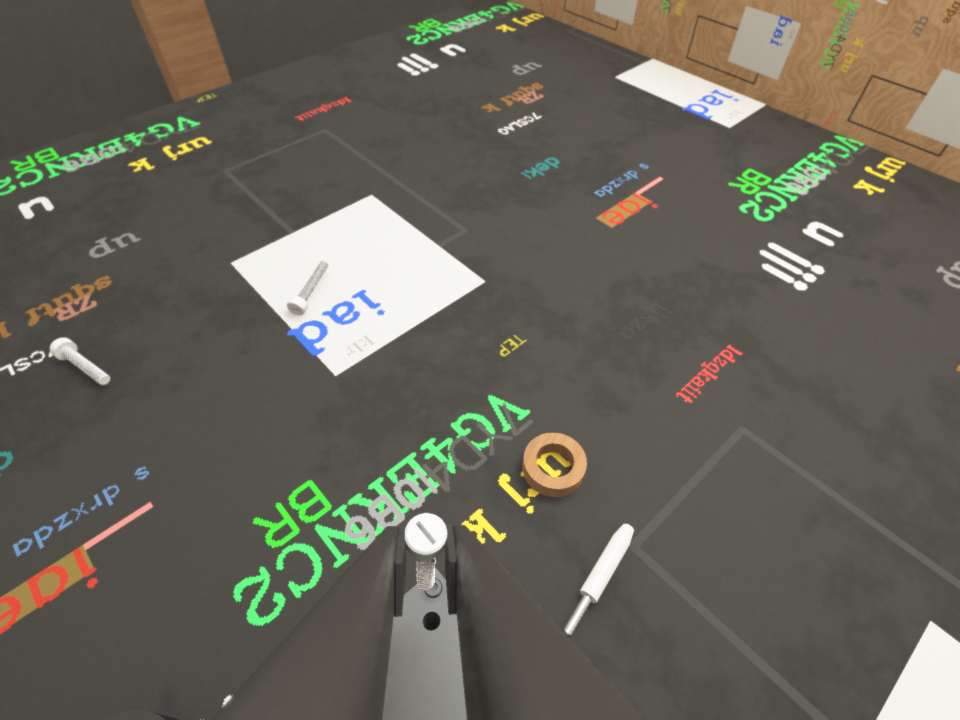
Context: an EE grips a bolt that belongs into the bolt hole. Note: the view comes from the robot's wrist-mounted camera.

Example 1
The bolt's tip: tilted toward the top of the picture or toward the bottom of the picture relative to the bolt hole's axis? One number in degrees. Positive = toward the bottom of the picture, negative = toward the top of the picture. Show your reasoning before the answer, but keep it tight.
Tip at [425, 581]
30 mm back along its center line: [425, 548]
If it were straight, that would be at [417, 548]
The difference has a component of 0.7 px toward the top of the picture
At about 3.47 px/mm, that's 0.7 / 3.47 = 0.2 mm
Its rear end leans asin(0.2 / 30) = 0° that way
=> 0
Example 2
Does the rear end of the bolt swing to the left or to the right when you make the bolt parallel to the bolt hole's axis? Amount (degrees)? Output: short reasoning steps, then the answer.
Tip at [425, 581]
30 mm back along its center line: [425, 548]
If it were straight, that would be at [417, 548]
The difference has a component of 7.8 px to the right
At about 3.48 px/mm, that's 7.8 / 3.48 = 2.2 mm
Its rear end leans asin(2.2 / 30) = 4° that way, so its tip points to the left
=> 4° left
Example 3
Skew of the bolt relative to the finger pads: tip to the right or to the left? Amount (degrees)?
0°
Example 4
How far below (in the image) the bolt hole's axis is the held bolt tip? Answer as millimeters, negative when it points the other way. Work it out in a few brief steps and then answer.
Tip at [425, 581], bolt hole at [431, 621]
Gap along the axis ≈ 30.5 mm
Pushed straight in, it lands at [431, 606]
Its miss has a component of 14.5 px toward the top of the picture
Scale that way ≈ 2.89 px/mm
Offset = 14.5 / 2.89 = 5.0 mm
=> -5.0
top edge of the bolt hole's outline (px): [432, 611]
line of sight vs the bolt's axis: 17°
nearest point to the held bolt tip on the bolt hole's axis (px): [425, 597]
